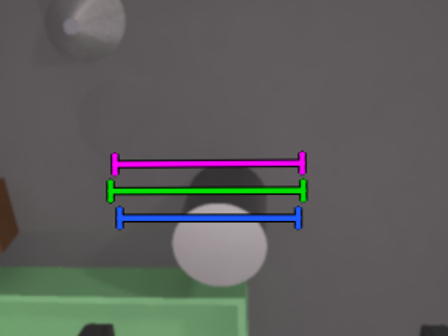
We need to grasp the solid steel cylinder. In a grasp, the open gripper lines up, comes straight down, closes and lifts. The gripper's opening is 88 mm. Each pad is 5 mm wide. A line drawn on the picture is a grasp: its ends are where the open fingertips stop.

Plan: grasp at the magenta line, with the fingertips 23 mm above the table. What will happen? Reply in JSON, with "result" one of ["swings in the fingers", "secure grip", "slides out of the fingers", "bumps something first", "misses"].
{"result": "misses"}
